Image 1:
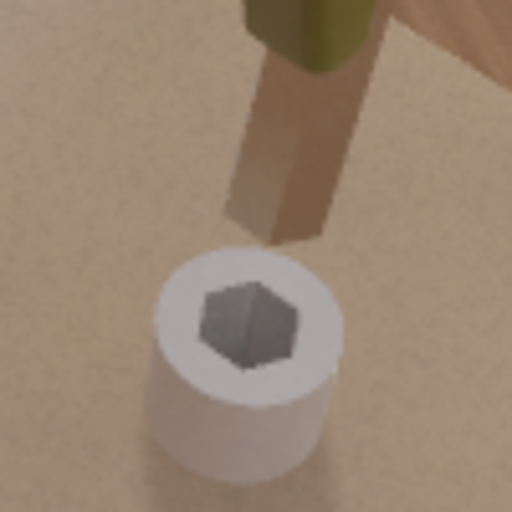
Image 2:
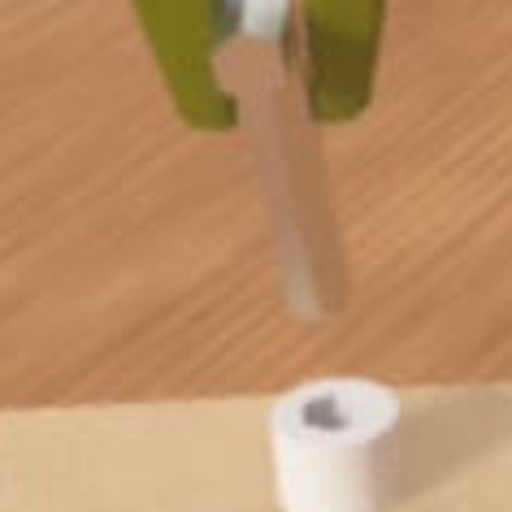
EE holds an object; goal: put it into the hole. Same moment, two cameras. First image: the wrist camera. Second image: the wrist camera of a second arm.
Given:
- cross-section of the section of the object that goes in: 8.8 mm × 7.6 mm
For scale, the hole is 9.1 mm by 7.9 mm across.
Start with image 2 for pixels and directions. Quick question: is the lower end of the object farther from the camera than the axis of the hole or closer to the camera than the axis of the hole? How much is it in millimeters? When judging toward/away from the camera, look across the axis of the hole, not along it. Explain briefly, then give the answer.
Image 2: tip at (323, 304), hole at (334, 412)
Image 1: tip at (274, 209), hole at (249, 324)
Let g be the gap along the axis, d the offset away from image 2's camera, and s the offset to the right in image 2
s ≈ -0.1 mm
In image 2 it looks 12.9 mm out along the axis: 0.85 g + 0.53 d = 12.9
In image 1 it looks 0.1 mm across the axis (right is positive): 0.92 d - 0.4 s = 0.1
Solving: g = 15.1 mm, d = 0.1 mm
So: Farther, 0.1 mm
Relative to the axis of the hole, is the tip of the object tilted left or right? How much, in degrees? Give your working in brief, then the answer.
Tip at (323, 304)
30 mm back along its center line: (271, 76)
If it were straight, that would be at (300, 73)
The difference has a component of 29.2 px left
At about 8.87 px/mm, that's 29.2 / 8.87 = 3.3 mm
Its tail end leans asin(3.3 / 30) = 6° that way, so its tip points right
So: Right, 6°
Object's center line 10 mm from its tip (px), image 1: (300, 118)
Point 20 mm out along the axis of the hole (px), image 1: (280, 171)
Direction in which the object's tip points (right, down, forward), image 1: [-0.13, 0.74, 0.66]
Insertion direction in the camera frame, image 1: [-0.06, 0.69, 0.72]
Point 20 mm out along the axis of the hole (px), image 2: (320, 269)
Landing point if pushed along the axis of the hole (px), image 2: (333, 412)
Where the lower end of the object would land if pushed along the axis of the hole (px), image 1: (250, 324)
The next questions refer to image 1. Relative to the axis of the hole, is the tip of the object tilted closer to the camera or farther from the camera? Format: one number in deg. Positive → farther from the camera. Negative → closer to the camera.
-5
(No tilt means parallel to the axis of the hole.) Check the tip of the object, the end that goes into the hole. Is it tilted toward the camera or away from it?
Toward the camera
